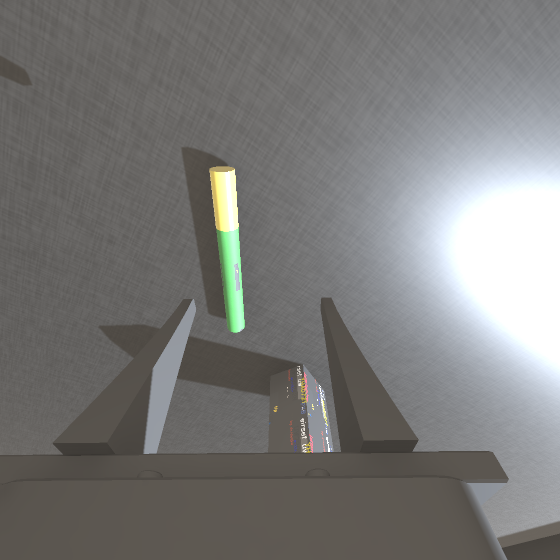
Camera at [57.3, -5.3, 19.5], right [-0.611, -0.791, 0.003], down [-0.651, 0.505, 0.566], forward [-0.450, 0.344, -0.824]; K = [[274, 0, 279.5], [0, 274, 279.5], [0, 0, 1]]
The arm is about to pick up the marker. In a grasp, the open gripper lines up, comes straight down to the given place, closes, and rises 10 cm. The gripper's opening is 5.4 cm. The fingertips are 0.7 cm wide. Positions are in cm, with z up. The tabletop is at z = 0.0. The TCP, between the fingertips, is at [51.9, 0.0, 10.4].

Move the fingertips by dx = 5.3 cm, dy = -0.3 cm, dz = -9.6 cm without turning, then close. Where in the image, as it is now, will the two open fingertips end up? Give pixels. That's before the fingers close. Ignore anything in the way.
[174, 152] and [259, 151]

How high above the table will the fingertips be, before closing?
0.8 cm

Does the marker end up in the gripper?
No

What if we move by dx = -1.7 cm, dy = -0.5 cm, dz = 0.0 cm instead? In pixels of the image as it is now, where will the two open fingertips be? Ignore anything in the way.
[231, 322] and [350, 321]

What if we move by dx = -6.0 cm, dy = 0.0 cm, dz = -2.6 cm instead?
[279, 337] and [369, 336]
